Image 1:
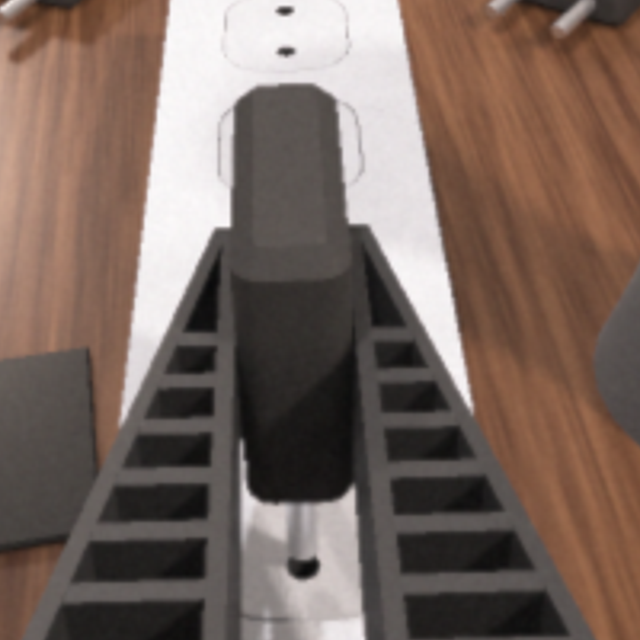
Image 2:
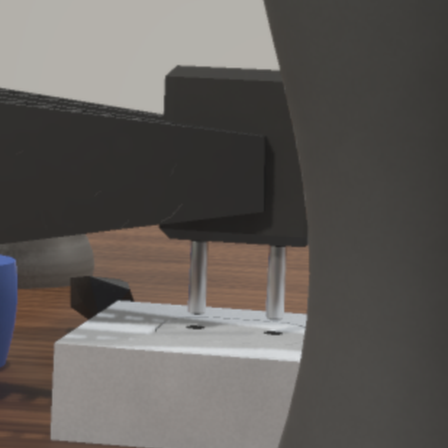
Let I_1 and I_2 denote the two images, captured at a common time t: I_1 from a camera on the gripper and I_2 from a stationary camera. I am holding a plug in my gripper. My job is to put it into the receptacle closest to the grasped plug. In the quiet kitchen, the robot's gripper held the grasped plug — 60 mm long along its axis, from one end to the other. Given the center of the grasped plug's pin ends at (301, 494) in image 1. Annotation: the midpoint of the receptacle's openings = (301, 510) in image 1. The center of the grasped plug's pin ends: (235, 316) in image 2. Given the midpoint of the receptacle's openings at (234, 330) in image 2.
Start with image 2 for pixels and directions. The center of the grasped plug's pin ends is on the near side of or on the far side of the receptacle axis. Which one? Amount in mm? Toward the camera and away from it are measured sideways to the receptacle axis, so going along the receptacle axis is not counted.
0.0 mm
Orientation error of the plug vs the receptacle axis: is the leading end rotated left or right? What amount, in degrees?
0°
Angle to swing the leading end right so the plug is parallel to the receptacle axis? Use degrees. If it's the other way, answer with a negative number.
0
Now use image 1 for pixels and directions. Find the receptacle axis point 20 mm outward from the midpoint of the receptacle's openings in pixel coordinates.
(297, 413)
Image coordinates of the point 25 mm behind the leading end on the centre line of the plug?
(295, 368)
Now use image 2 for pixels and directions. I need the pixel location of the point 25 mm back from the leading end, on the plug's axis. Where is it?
(240, 213)
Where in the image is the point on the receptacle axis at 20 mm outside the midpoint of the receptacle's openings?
(238, 247)
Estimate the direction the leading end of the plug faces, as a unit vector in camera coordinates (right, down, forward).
[-0.05, 1.00, 0.05]
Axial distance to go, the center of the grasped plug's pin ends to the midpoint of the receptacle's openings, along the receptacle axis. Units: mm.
3.4 mm
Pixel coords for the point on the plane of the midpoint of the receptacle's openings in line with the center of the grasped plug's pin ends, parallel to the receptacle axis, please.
(234, 330)
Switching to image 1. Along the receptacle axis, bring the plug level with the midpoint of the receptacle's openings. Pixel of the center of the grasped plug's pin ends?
(301, 509)
